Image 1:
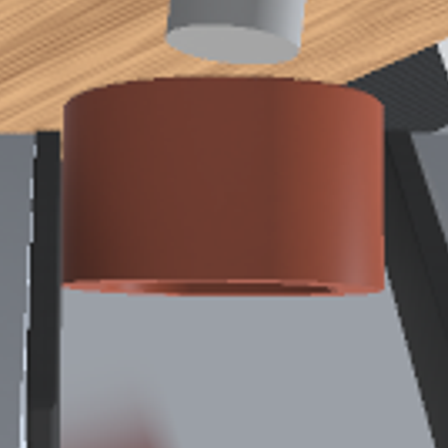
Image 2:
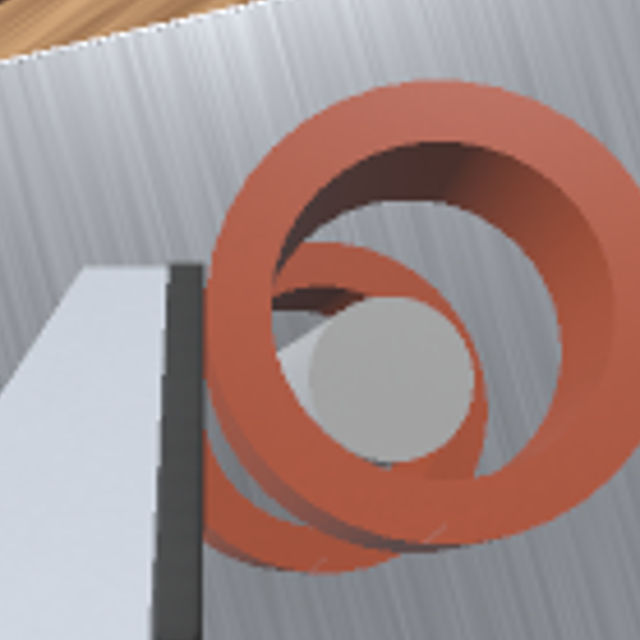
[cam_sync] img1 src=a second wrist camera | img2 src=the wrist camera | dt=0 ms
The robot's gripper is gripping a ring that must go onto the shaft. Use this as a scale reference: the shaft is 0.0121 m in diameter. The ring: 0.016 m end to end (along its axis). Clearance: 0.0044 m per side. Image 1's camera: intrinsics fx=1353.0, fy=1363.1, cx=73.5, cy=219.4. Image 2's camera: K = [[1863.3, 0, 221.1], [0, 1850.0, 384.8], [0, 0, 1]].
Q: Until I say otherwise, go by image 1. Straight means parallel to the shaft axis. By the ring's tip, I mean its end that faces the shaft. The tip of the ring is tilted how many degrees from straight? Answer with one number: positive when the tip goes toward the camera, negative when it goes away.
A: +2°
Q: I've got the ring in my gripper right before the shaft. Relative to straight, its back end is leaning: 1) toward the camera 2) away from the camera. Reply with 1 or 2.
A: 2
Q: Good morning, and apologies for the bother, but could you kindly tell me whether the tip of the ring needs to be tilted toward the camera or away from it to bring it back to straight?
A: Away
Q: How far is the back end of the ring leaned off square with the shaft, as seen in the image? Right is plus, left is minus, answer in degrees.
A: 6°
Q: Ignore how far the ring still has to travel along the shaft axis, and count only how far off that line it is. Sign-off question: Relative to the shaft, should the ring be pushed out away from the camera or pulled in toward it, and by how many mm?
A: In toward the camera, 1.7 mm
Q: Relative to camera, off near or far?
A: Far
